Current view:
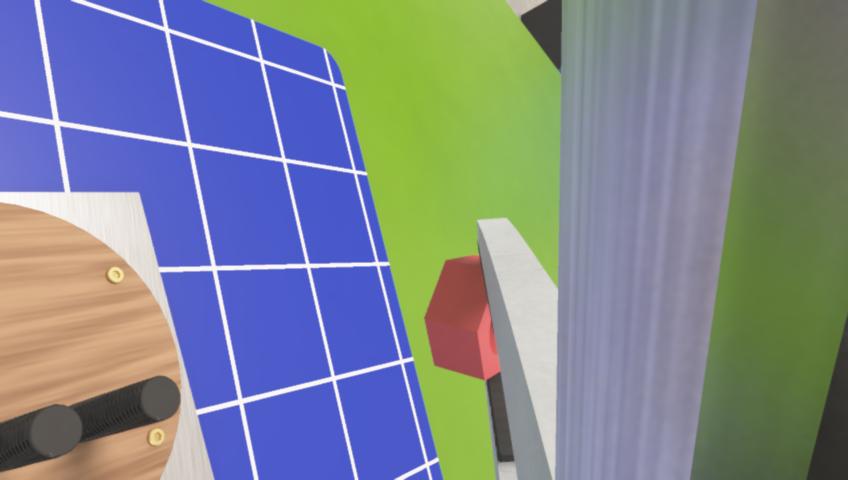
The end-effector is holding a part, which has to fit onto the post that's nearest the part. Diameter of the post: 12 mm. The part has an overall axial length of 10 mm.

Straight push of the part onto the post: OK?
Not yet. Tilt the part's back end 27° up in the image and 2° towards the camera, pivoting on its leading end. Then push it straight on.
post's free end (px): (161, 397)
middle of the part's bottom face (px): (453, 308)
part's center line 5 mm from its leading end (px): (477, 314)
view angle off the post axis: 33°
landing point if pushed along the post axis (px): (161, 397)
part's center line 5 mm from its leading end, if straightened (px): (476, 301)
